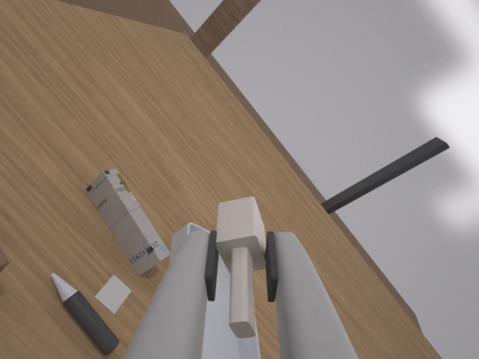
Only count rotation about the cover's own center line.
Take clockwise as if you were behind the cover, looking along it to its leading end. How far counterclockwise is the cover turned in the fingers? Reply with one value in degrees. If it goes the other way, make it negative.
16
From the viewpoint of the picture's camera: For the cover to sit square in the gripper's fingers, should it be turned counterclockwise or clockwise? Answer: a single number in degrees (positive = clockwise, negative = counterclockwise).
16
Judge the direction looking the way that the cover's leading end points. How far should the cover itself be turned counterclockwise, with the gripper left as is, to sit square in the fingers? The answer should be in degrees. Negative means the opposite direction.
-16
